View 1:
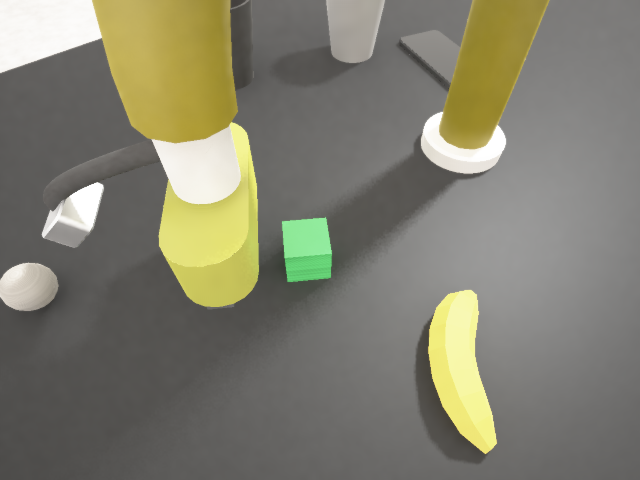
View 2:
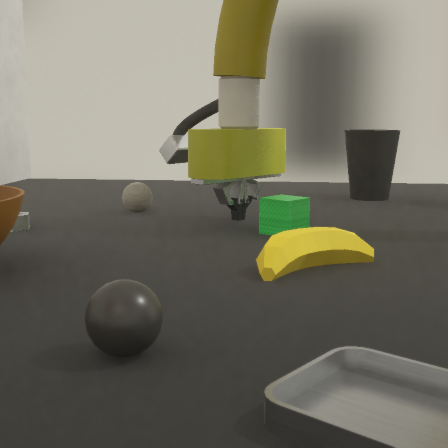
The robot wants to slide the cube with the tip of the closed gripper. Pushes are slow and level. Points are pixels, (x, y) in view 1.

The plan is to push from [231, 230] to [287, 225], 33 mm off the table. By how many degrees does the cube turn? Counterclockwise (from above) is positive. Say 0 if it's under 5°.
-12
